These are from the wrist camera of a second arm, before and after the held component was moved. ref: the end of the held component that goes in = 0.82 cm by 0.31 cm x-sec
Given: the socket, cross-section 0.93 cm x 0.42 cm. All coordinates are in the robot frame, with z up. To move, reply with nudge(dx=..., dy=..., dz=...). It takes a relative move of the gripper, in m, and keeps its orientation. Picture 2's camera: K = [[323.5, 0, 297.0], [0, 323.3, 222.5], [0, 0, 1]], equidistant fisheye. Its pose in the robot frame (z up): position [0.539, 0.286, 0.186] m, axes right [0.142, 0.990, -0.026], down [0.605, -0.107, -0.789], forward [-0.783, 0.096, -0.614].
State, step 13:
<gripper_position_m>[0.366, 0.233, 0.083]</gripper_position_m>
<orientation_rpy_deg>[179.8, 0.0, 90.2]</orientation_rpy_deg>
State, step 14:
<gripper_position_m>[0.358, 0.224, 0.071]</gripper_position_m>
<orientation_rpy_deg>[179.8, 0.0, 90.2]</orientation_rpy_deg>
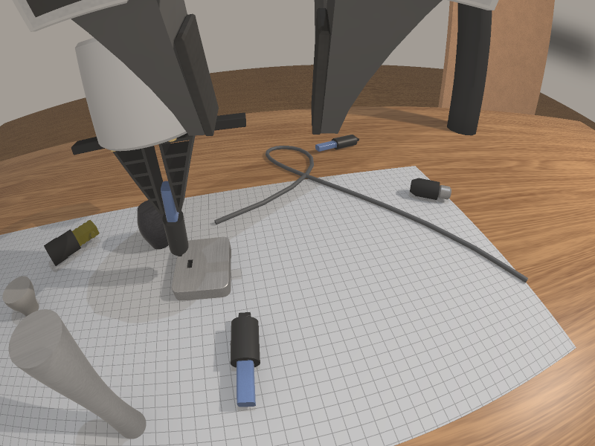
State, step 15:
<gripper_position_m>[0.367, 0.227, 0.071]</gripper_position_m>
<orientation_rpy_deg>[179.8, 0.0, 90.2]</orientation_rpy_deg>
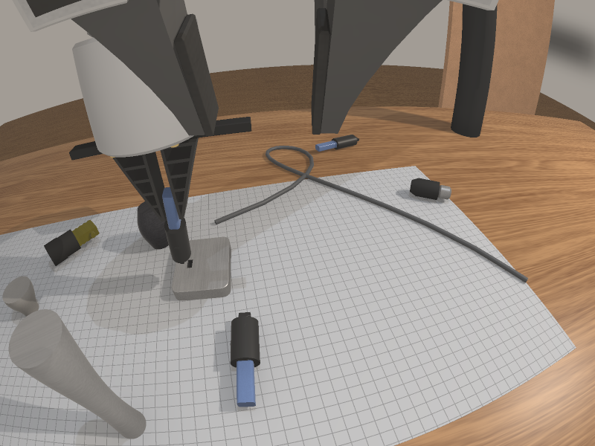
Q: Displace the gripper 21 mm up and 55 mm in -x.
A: nudge(dx=-0.055, dy=0.000, dz=0.021)

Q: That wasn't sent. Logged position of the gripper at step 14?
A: [0.358, 0.224, 0.071]
